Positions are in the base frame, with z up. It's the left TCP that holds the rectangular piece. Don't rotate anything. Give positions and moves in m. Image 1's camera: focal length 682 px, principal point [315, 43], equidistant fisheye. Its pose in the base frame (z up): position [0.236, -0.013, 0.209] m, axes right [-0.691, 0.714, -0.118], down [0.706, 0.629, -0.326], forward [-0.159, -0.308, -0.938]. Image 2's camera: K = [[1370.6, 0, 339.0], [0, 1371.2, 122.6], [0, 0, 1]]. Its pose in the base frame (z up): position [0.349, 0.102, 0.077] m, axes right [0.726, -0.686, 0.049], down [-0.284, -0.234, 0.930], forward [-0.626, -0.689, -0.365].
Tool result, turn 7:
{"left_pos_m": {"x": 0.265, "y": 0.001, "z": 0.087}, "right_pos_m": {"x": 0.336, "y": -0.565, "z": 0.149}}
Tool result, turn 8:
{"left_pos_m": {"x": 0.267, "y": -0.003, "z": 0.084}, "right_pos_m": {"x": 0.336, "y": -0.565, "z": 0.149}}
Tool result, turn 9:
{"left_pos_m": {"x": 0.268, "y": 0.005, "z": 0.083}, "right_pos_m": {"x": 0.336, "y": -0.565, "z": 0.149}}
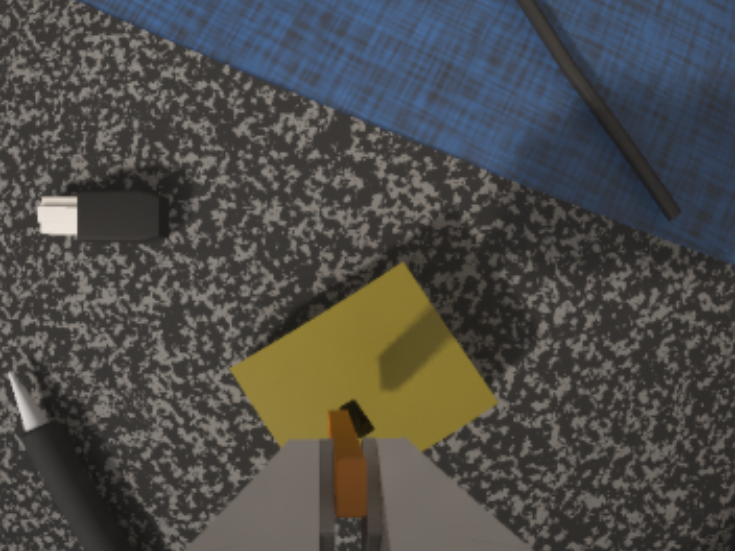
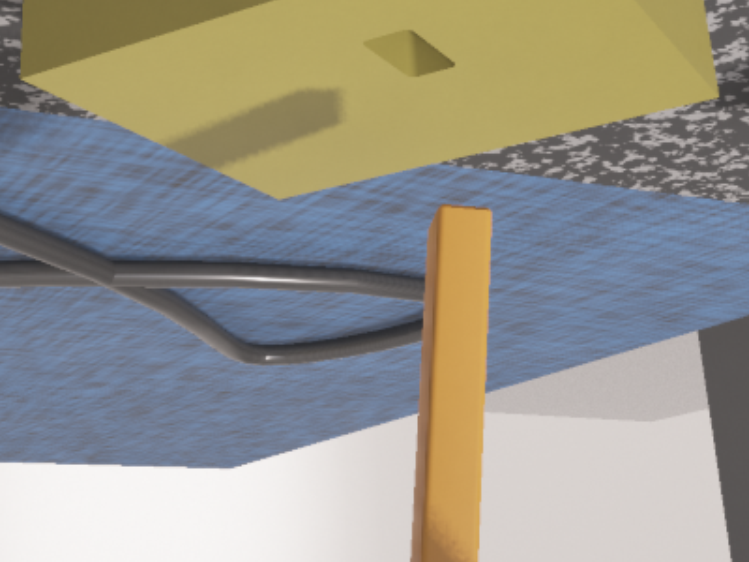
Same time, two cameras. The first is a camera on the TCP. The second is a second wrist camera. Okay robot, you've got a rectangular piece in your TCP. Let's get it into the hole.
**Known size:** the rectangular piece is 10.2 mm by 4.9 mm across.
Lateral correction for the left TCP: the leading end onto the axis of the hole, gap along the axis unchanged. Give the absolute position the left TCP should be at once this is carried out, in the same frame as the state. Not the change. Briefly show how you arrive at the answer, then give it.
Now at {"x": 0.268, "y": 0.005, "z": 0.083}
Move by {"x": -0.002, "y": 0.003, "z": 0.000}
x: 0.268 - 0.002 = 0.266
y: 0.005 + 0.003 = 0.008
z: 0.083 + 0.000 = 0.083
So: {"x": 0.266, "y": 0.008, "z": 0.083}
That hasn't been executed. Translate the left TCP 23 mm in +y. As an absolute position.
{"x": 0.268, "y": 0.028, "z": 0.083}
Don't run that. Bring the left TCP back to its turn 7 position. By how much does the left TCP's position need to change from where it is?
{"x": -0.003, "y": -0.004, "z": 0.004}
